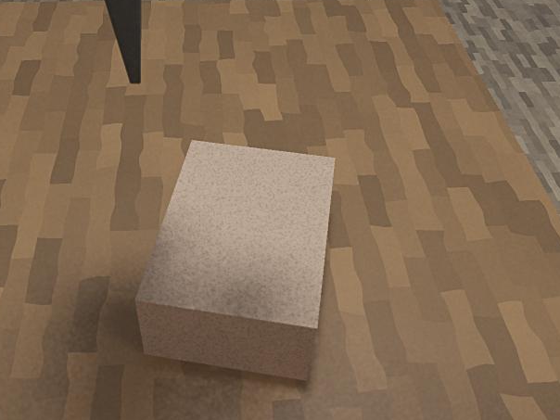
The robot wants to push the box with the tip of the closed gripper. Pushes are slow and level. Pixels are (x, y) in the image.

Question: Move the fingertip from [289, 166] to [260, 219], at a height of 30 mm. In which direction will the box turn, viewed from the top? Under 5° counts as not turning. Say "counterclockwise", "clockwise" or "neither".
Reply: neither

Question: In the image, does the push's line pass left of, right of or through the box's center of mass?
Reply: Through it

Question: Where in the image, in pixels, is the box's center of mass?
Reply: [244, 251]
